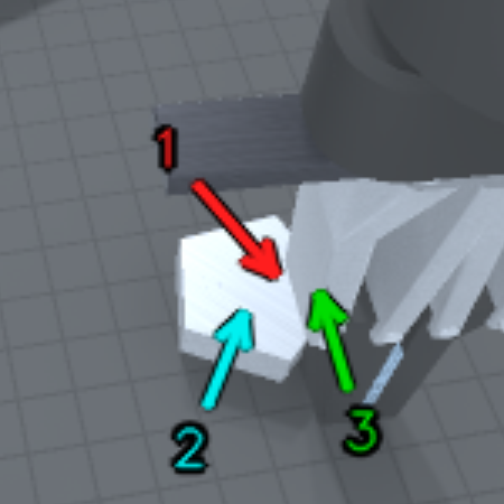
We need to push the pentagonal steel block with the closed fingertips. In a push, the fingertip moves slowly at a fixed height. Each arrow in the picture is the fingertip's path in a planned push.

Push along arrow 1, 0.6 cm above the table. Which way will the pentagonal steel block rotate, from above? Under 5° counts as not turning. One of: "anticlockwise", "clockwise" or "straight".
clockwise
